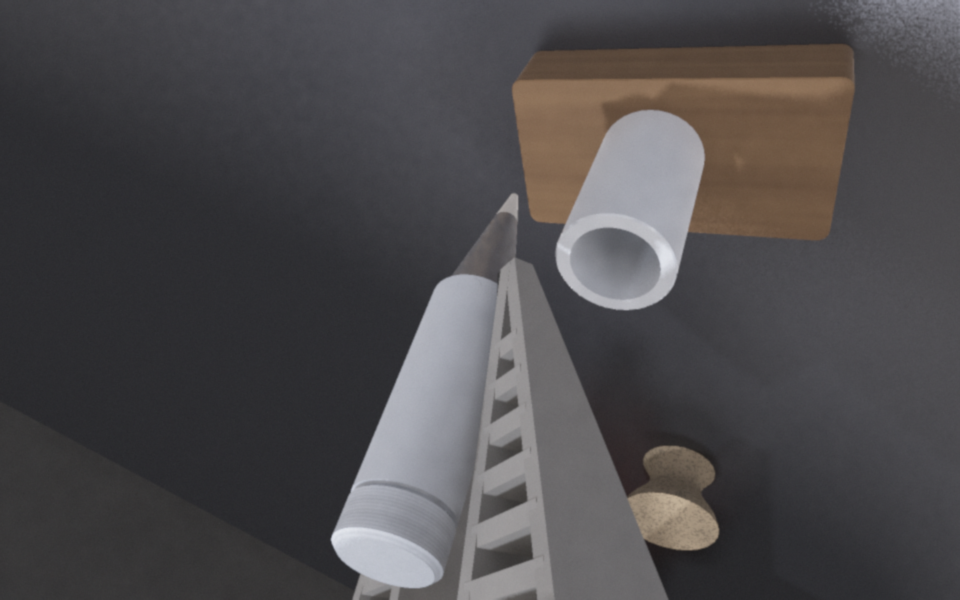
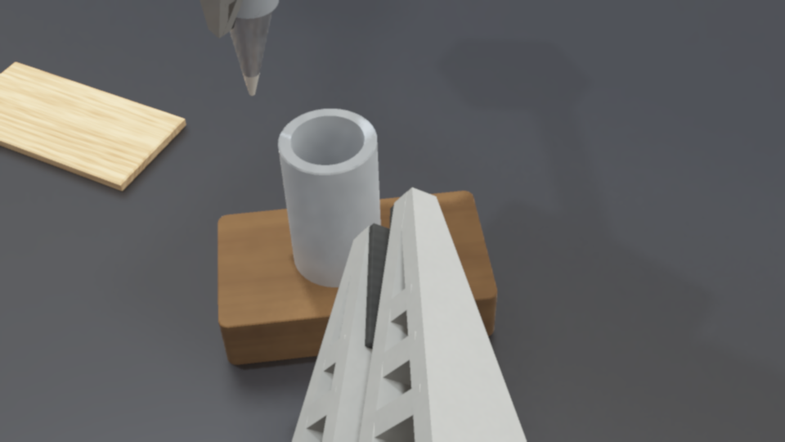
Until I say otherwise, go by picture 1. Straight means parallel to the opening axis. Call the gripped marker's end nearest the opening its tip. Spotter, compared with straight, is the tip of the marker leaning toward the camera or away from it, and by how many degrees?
Toward the camera, 2°
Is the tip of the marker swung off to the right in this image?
No.
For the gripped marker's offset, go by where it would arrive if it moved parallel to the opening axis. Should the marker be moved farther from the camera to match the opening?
Yes
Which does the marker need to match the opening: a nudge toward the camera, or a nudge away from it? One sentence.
It needs a nudge away from the camera.
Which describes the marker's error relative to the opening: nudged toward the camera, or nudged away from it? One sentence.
It's nudged toward the camera.
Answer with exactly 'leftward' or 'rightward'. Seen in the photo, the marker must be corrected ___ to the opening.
rightward
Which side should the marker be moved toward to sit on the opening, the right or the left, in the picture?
right
